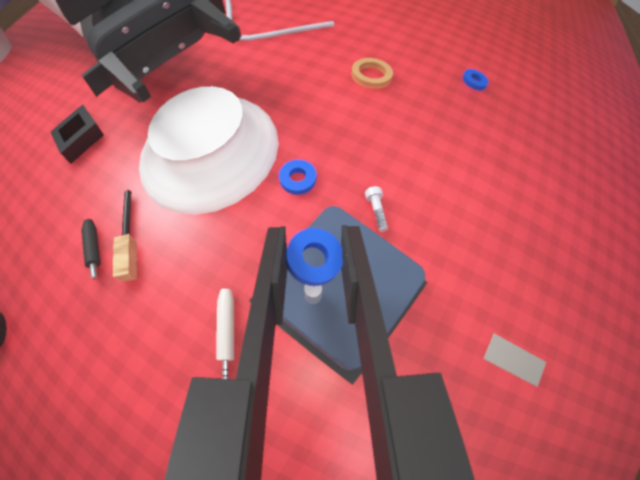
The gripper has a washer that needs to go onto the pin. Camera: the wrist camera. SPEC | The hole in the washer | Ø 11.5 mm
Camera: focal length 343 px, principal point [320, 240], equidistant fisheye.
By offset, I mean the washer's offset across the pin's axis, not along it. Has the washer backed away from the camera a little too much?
Yes
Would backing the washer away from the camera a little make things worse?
Yes
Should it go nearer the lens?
Yes
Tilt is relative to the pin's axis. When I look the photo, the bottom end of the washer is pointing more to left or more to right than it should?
left
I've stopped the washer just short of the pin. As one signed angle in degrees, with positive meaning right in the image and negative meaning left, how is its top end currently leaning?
11°
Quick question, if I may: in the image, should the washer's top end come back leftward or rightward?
It should come back 11° leftward.
